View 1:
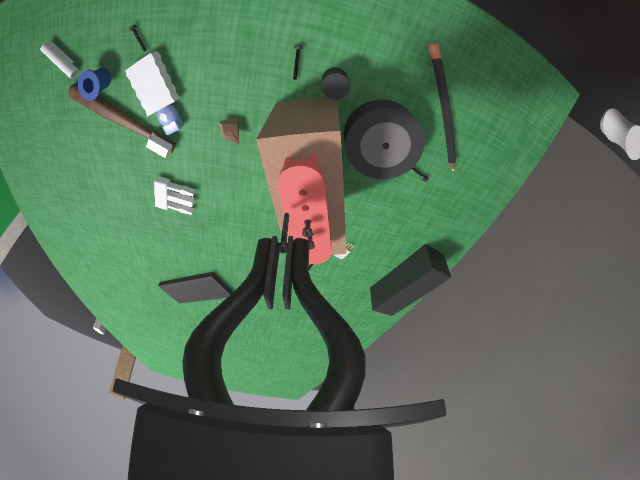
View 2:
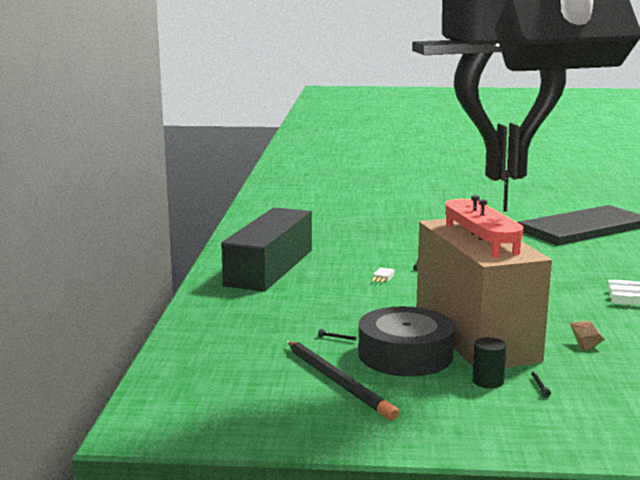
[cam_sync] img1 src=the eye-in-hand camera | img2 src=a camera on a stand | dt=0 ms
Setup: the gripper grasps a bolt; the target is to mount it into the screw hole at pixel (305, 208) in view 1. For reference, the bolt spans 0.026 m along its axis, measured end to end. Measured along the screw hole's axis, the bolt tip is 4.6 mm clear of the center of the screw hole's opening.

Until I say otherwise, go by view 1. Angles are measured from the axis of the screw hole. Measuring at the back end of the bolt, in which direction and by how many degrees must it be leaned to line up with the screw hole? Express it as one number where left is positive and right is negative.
+2°
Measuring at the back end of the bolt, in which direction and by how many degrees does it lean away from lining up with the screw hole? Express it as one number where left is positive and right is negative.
-2°
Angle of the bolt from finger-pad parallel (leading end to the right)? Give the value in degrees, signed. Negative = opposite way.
-1
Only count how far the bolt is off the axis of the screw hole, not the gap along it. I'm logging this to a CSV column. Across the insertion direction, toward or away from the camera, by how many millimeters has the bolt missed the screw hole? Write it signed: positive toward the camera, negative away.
-2.2
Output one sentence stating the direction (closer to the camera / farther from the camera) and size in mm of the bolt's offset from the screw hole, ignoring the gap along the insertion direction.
The bolt is 2.2 mm farther from the camera.
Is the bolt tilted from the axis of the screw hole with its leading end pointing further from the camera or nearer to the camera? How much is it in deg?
2° further
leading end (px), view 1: (286, 214)
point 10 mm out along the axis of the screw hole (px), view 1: (304, 220)
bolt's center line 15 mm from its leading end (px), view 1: (284, 233)
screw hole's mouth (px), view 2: (489, 219)
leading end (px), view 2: (505, 211)
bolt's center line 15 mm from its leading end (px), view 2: (506, 188)
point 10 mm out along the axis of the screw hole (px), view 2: (490, 204)
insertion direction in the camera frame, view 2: [0.00, 0.95, 0.30]
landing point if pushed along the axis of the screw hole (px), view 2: (504, 218)
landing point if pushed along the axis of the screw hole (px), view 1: (287, 209)
